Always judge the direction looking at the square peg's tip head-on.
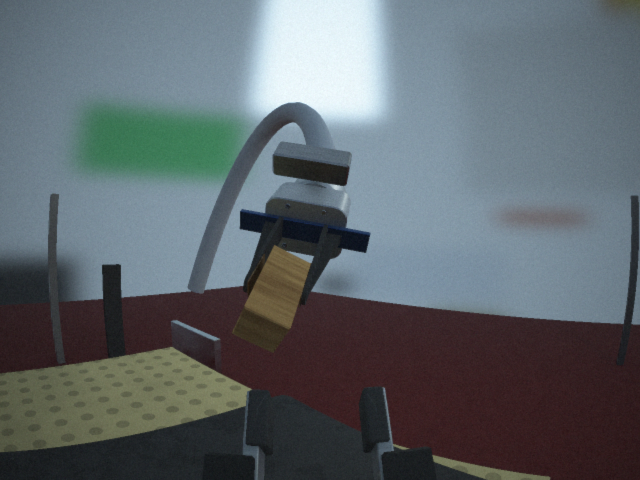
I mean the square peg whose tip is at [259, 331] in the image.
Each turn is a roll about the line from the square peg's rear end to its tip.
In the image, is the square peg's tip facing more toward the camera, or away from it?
Toward
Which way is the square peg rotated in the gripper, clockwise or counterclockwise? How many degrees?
19° clockwise
